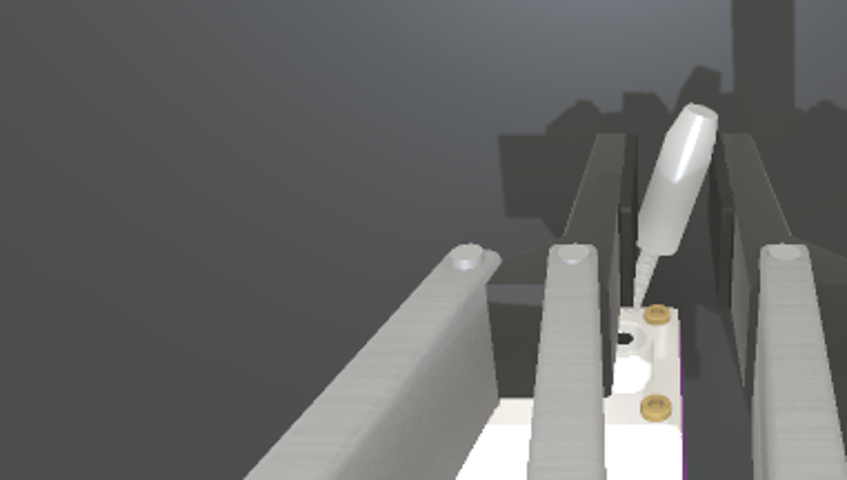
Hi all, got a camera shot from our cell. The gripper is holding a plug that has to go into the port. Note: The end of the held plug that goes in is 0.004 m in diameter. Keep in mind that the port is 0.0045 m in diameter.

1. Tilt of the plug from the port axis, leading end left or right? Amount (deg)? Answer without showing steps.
18° left
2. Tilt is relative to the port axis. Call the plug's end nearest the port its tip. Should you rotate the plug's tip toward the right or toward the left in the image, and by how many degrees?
Toward the right, 18°
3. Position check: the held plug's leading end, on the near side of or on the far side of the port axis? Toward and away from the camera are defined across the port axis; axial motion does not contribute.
far side
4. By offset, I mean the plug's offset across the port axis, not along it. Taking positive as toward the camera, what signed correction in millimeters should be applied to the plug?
+2 mm
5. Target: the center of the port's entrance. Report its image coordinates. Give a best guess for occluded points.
[623, 338]
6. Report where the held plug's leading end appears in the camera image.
[630, 308]
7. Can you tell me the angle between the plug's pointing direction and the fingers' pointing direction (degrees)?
90
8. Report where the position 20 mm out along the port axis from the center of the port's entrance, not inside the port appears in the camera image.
[621, 262]
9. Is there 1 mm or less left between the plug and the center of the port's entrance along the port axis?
no
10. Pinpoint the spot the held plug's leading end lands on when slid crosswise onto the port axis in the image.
[622, 313]
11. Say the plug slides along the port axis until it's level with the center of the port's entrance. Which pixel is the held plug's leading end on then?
[630, 333]
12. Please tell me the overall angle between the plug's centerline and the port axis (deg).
18
